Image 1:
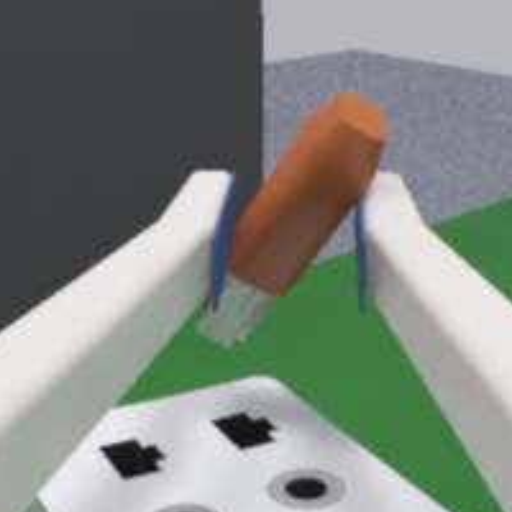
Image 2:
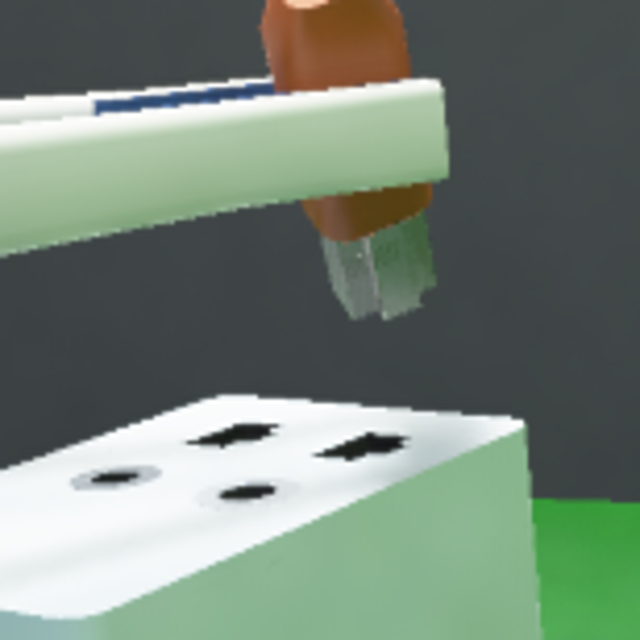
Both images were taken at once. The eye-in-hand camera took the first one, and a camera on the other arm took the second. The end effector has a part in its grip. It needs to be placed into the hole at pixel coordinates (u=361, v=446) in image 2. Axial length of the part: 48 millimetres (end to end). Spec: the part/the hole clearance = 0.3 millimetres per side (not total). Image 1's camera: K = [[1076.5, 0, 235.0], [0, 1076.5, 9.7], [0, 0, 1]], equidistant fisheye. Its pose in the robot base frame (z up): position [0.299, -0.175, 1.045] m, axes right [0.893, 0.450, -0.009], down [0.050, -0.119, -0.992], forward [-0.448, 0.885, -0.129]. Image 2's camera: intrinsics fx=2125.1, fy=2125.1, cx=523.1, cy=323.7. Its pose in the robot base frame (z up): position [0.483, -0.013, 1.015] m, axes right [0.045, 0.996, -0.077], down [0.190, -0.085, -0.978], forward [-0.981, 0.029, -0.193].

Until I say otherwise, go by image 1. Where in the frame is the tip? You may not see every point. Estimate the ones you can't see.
(217, 319)
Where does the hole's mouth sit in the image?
(242, 430)
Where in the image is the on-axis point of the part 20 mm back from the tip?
(273, 242)
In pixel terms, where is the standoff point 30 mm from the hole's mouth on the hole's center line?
(241, 273)
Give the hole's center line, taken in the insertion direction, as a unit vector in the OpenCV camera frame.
[0.01, 0.99, 0.13]
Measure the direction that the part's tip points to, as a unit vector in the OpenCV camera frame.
[-0.47, 0.78, 0.41]
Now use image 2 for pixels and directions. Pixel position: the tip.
(385, 288)
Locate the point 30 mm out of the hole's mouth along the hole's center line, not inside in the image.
(338, 208)
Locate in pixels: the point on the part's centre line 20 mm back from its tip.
(361, 170)
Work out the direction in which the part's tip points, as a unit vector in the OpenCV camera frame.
[0.10, 0.69, 0.71]
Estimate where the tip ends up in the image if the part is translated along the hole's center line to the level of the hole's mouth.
(398, 430)
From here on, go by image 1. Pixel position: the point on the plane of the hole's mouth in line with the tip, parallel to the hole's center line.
(219, 411)
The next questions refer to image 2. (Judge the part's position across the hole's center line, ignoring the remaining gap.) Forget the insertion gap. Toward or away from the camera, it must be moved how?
Toward the camera
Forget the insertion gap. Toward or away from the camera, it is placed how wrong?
Too far away from the camera
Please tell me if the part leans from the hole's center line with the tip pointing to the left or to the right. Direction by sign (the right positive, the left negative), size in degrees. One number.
5
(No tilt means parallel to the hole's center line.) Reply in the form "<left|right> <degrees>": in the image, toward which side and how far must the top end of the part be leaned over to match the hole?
right 5
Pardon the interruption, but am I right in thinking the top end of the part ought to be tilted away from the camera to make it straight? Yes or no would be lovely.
Yes
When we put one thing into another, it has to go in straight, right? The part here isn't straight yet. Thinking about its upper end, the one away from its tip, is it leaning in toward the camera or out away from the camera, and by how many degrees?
In toward the camera, 34 degrees.
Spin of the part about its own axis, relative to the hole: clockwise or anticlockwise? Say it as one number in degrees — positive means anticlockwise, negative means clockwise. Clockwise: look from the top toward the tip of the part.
-32
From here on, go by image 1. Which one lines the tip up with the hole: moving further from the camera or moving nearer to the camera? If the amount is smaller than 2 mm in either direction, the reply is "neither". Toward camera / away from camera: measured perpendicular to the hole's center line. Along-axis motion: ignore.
nearer
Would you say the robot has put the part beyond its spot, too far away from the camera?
Yes
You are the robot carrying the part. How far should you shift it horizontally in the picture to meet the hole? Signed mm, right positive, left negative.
+4.1 mm
